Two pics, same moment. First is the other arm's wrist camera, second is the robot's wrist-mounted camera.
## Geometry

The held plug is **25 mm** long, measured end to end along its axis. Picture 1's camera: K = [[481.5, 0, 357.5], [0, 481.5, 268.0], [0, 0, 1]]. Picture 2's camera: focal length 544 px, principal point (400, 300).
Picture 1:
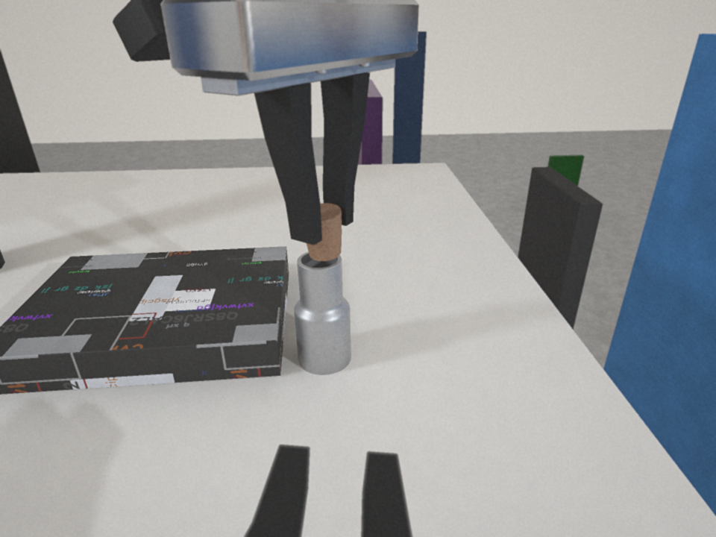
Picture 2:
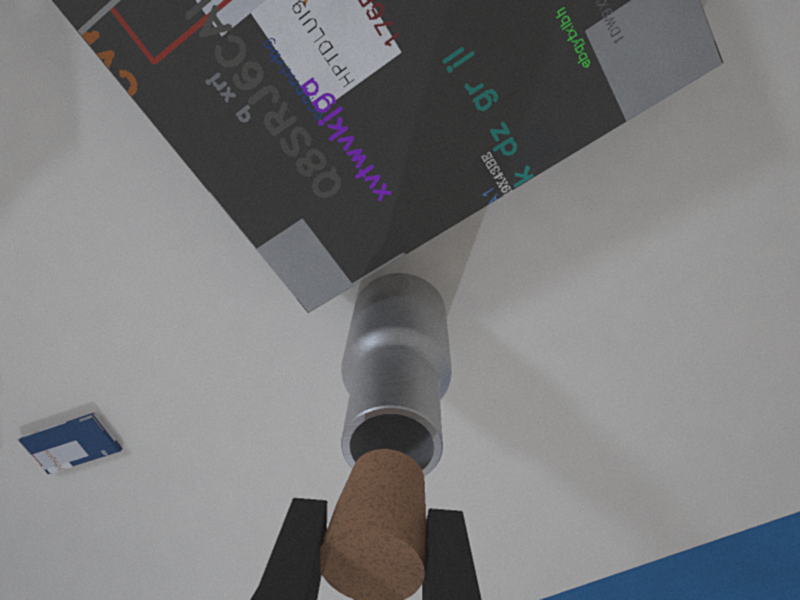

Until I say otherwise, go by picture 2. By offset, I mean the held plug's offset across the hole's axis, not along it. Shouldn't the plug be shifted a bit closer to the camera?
Yes

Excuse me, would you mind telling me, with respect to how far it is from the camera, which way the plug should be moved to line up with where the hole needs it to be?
Nearer the camera

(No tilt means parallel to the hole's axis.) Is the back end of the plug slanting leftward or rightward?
It slants leftward.

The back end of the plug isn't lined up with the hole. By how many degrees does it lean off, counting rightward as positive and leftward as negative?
-5°
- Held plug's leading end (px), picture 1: (325, 252)
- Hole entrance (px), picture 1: (319, 259)
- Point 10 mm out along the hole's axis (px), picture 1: (318, 243)
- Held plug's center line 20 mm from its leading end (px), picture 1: (321, 220)
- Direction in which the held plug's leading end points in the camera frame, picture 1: [0.07, 0.84, 0.53]
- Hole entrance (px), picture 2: (391, 447)
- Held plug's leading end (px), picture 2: (388, 477)
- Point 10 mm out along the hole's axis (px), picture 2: (390, 477)
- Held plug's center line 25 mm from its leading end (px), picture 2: (370, 566)
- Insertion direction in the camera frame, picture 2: [0.03, -0.45, 0.89]
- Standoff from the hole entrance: 5 mm
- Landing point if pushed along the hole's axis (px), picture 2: (389, 462)
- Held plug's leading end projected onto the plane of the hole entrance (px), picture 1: (325, 261)

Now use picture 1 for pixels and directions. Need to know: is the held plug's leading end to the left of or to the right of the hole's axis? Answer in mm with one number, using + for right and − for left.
4

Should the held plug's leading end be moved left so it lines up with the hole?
Yes

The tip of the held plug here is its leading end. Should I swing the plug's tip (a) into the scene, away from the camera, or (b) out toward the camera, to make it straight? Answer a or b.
b

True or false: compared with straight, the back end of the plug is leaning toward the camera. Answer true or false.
true
